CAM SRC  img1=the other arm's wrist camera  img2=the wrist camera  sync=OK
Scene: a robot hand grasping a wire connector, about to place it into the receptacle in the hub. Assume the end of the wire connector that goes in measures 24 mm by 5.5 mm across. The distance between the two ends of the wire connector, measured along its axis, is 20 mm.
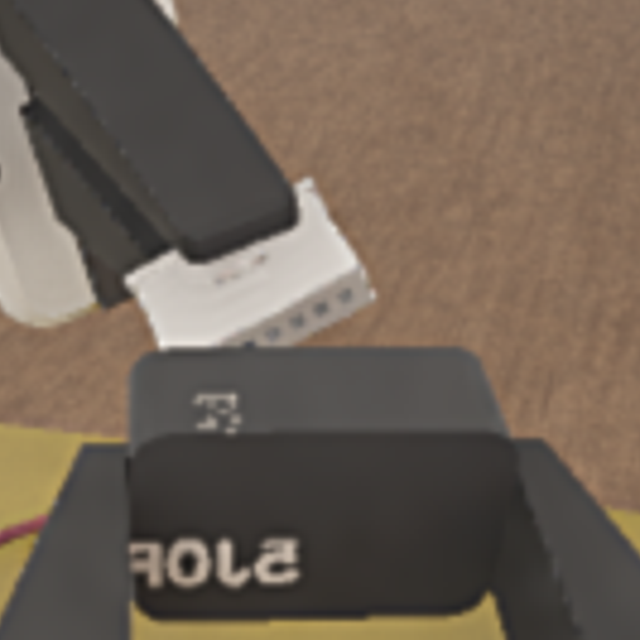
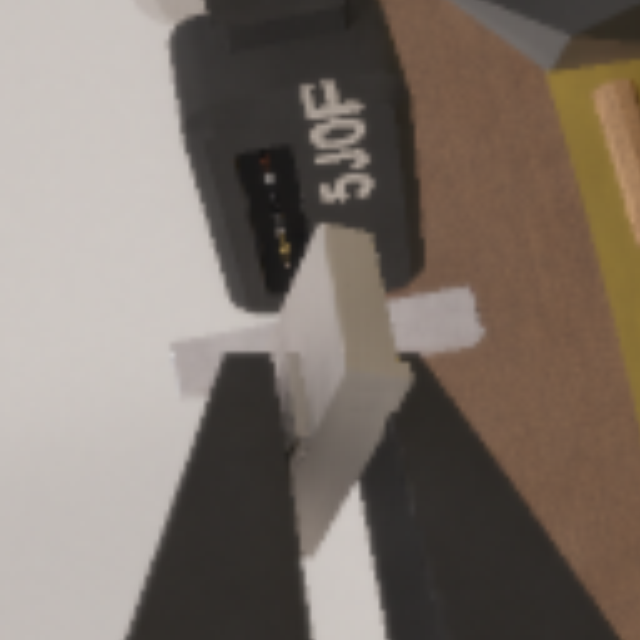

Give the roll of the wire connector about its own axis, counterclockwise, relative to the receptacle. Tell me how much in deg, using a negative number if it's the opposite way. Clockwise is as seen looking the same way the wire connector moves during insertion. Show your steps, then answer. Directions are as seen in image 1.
Across its leading end, its midline runs from [178, 385] to [369, 283]
Matched to the receptacle, that would run from [167, 346] to [376, 323]
So it's rolled about 27° clockwise
Answer: -27
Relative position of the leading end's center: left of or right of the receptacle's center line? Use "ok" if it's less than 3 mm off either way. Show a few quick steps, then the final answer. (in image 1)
Leading end at [274, 334], receptacle at [304, 397]
Gap along the axis ≈ 13.7 mm
Pushed straight in, it lands at [287, 405]
Its miss has a component of 18.3 px left
Scale that way ≈ 9.87 px/mm
Offset = 18.3 / 9.87 = 1.9 mm
Answer: ok
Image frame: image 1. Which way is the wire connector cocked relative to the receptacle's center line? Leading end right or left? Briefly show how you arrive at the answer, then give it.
Leading end at [274, 334]
10 mm back along its center line: [249, 288]
If it were straight, that would be at [265, 289]
The difference has a component of 14.9 px left
At about 8.59 px/mm, that's 14.9 / 8.59 = 1.7 mm
Its back end leans asin(1.7 / 10) = 10° that way, so its leading end points right
Answer: right
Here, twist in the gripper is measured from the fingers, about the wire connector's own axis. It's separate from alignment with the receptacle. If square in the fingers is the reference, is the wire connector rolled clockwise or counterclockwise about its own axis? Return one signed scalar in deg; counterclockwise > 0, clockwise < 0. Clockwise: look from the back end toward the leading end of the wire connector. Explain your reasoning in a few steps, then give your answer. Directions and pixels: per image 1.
Across its leading end, its midline runs from [178, 385] to [369, 283]
Square in the fingers, that would run from [170, 367] to [375, 303]
So it's rolled about 13° clockwise
Answer: -13
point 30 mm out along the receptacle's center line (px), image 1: [274, 256]
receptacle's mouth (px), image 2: [278, 225]
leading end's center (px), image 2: [305, 316]
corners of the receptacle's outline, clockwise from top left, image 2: [232, 155], [291, 143], [319, 287], [267, 297]
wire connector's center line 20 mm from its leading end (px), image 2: [328, 468]
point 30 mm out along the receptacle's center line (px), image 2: [323, 465]
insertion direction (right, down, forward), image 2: [-0.09, -0.86, 0.51]
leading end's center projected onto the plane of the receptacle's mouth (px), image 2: [285, 213]
